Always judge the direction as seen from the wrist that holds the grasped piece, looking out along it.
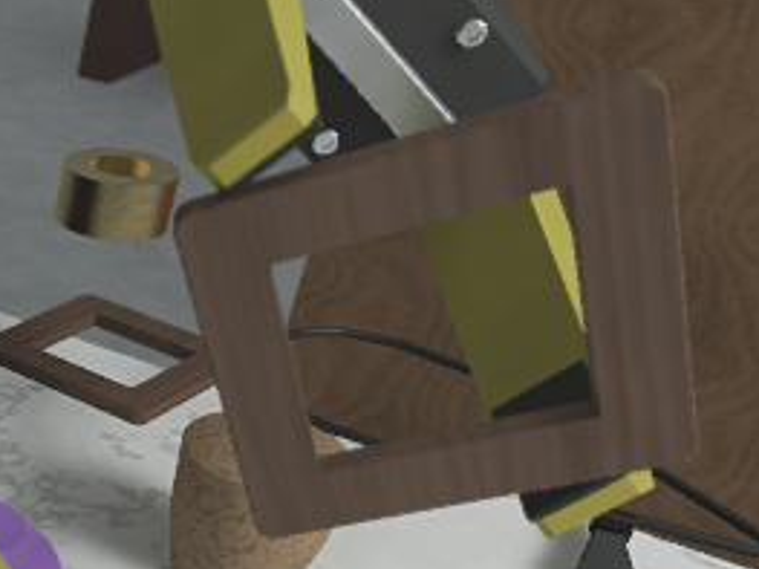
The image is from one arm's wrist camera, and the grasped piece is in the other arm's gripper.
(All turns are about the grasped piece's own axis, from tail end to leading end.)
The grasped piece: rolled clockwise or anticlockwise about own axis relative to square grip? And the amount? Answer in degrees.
anticlockwise, 24.5 degrees
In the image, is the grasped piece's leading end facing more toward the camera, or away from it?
toward
